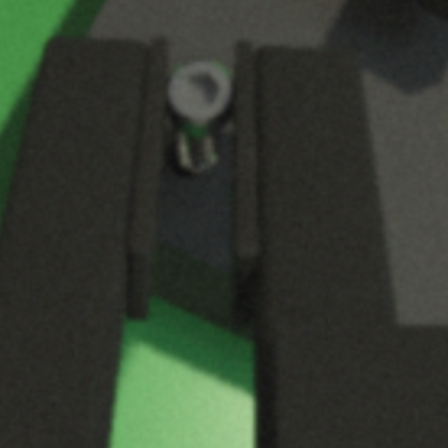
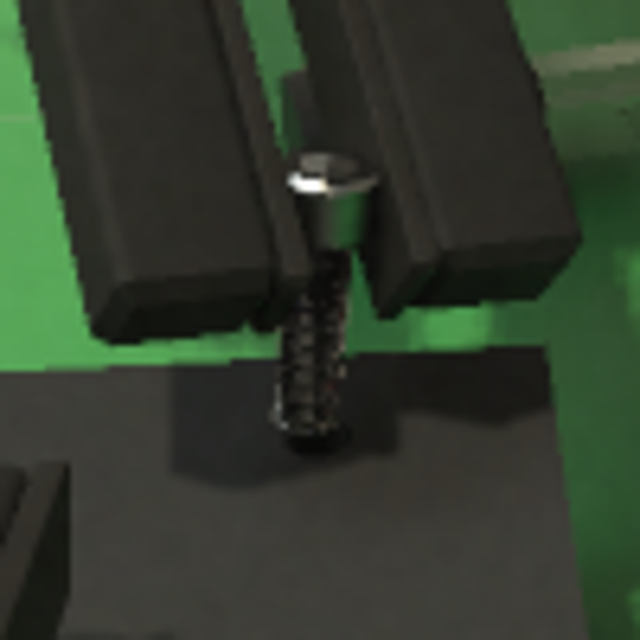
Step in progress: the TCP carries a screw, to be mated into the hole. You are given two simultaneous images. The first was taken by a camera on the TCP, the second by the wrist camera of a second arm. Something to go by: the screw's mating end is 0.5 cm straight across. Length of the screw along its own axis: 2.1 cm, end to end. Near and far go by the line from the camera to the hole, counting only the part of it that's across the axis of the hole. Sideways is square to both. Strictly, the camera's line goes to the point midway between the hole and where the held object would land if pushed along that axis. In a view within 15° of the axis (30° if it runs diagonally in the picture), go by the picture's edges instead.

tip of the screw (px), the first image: (197, 152)
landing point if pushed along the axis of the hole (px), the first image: (194, 157)
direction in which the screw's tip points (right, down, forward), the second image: [-0.09, 0.92, 0.37]
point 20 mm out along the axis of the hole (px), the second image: (301, 208)
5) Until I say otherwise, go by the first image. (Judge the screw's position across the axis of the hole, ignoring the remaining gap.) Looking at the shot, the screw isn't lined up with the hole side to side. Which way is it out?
Right
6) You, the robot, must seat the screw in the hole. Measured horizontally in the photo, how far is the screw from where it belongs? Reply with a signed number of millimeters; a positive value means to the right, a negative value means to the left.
+0.9 mm
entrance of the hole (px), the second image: (317, 437)
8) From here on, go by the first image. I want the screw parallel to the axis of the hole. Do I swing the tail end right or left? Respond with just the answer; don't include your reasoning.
right
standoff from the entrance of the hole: 2.0 mm
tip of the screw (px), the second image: (304, 420)
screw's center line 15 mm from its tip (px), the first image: (199, 109)
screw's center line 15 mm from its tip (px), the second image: (321, 241)
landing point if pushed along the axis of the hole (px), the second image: (306, 441)
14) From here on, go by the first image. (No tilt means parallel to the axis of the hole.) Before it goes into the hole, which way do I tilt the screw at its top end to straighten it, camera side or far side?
Far side
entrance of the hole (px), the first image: (186, 157)
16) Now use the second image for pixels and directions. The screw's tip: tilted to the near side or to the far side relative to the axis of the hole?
near side
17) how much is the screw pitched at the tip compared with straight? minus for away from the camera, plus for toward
+4.3°
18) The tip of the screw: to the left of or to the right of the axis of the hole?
left
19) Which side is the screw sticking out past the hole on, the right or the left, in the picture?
left
